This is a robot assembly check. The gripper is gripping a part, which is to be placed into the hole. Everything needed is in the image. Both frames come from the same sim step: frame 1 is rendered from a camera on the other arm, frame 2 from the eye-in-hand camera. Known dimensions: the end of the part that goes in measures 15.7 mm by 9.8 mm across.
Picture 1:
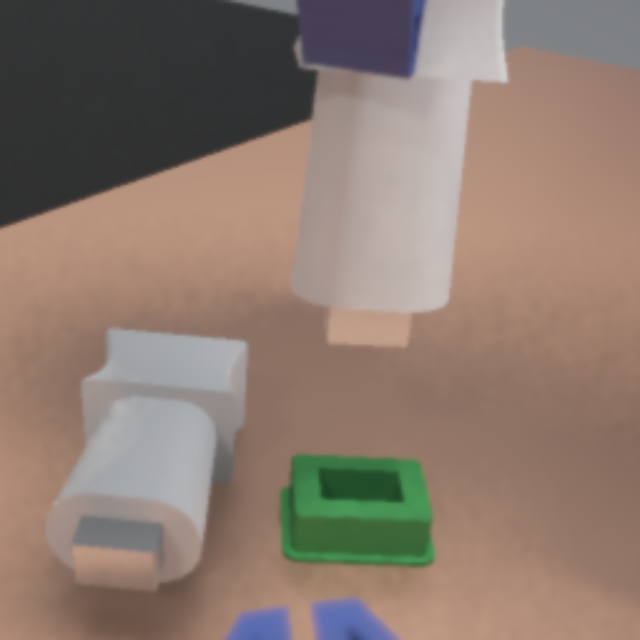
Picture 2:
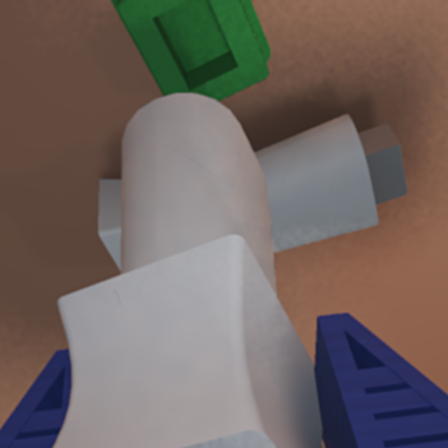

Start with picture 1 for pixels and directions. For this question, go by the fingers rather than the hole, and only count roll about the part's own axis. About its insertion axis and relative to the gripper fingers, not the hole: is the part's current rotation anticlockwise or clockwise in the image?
anticlockwise

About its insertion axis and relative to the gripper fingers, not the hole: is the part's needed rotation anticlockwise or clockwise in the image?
clockwise

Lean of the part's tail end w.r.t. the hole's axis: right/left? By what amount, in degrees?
Left, 1 degree

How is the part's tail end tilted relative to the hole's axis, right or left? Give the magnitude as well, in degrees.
Left, 1 degree

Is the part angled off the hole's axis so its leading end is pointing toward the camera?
Yes

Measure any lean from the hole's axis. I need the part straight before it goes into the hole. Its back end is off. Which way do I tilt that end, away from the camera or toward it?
Toward the camera.

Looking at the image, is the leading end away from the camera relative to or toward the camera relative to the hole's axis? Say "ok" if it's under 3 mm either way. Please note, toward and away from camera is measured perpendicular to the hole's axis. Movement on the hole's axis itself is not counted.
Away

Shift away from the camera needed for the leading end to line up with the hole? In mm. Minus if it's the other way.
-4
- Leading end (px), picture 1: (364, 336)
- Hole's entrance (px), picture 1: (360, 484)
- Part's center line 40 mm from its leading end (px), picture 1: (389, 120)
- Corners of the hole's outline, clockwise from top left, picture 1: (317, 467), (398, 471), (404, 502), (320, 499)
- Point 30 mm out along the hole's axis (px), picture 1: (378, 359)
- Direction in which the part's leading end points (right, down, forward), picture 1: [-0.07, 0.82, 0.57]
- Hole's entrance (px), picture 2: (196, 43)
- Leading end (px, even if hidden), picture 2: (195, 142)
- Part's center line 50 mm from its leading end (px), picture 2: (204, 357)
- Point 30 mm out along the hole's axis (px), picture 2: (211, 113)
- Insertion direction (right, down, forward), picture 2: [-0.09, -0.70, 0.71]
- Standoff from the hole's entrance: 33 mm
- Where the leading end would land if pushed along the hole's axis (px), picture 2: (182, 63)
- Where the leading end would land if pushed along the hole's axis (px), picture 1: (347, 472)

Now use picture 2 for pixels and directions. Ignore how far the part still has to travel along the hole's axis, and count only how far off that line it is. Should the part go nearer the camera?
Yes

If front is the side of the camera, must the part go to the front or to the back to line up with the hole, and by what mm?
To the front, 4 mm.
